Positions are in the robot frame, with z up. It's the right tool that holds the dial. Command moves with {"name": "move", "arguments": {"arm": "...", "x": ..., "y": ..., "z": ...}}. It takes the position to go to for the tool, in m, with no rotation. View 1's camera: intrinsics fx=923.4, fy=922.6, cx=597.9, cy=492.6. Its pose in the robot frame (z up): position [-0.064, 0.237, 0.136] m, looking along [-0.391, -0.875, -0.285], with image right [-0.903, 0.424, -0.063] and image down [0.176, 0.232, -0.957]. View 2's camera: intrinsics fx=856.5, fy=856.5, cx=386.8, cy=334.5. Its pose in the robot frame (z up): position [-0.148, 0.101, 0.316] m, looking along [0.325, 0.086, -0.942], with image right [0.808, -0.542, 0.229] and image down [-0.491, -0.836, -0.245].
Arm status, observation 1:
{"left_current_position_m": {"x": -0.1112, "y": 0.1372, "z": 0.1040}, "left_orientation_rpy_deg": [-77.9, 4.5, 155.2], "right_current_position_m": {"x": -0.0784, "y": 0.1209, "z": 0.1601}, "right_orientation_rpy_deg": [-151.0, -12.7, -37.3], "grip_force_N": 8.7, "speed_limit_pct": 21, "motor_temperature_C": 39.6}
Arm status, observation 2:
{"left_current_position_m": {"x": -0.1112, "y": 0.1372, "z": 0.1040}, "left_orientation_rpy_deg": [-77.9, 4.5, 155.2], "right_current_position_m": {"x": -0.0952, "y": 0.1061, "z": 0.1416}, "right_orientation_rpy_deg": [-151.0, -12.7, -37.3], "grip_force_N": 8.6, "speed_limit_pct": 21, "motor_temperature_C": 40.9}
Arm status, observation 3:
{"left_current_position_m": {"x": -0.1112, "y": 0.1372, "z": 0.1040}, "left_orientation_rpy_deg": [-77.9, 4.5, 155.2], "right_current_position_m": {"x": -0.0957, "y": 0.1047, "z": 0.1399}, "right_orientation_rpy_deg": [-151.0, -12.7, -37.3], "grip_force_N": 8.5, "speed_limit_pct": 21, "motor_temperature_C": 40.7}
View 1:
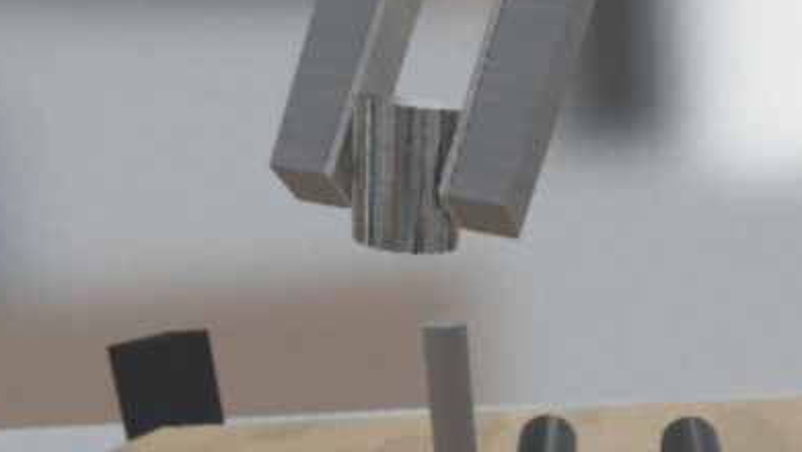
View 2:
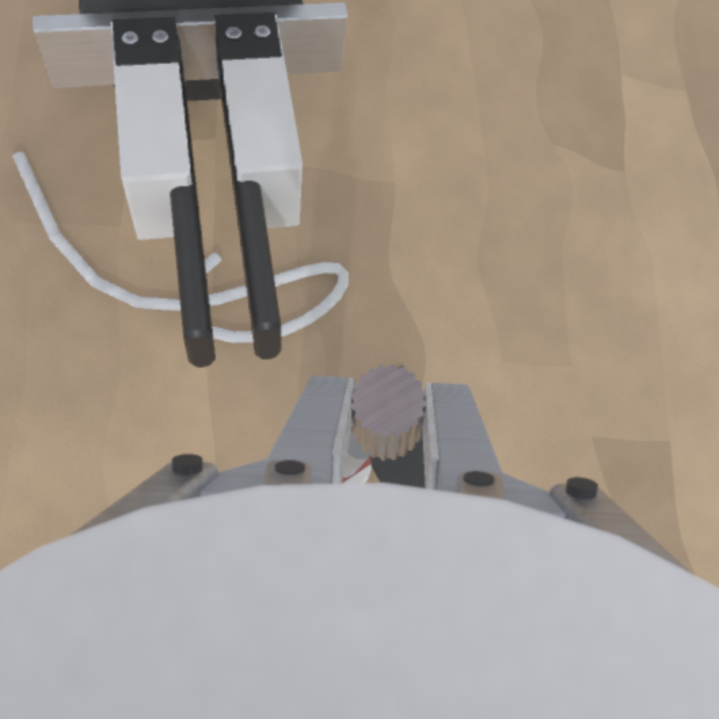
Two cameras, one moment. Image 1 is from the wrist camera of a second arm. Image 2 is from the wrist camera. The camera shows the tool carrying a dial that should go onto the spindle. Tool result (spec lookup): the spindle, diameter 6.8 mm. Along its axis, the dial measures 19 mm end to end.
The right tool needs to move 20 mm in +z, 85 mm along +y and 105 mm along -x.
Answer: {"name": "move", "arguments": {"arm": "right", "x": -0.2007, "y": 0.1897, "z": 0.1599}}
